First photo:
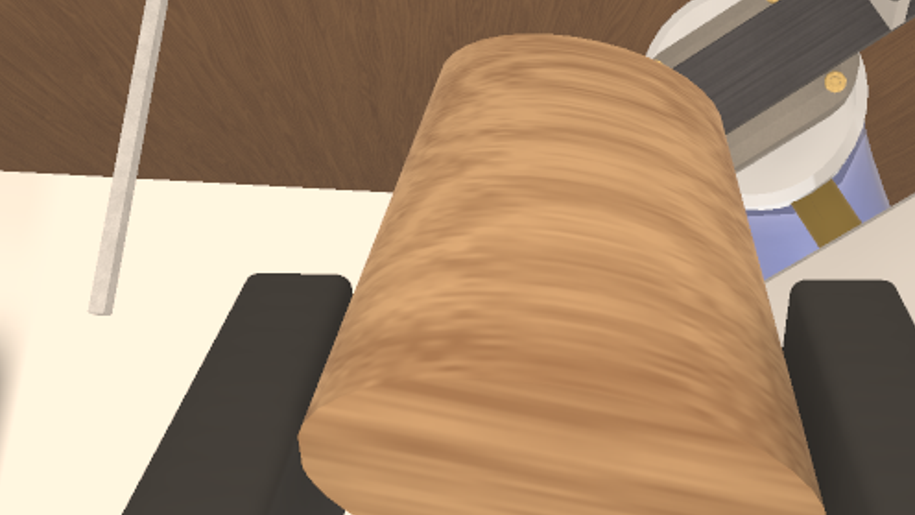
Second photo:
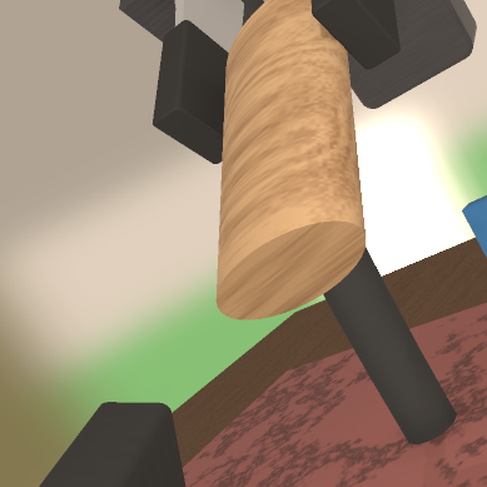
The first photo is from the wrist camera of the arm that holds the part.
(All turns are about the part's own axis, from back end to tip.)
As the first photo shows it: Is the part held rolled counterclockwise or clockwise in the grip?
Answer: Clockwise

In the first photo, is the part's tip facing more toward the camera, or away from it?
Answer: Away

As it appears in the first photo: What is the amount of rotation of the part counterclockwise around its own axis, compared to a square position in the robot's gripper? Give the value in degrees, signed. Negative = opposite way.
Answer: -12.8

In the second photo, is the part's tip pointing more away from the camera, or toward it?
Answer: Toward

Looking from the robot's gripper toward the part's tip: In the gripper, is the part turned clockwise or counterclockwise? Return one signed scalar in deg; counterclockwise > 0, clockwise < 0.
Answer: -12.8

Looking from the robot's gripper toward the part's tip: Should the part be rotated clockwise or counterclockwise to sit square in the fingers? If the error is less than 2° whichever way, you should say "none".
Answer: Counterclockwise
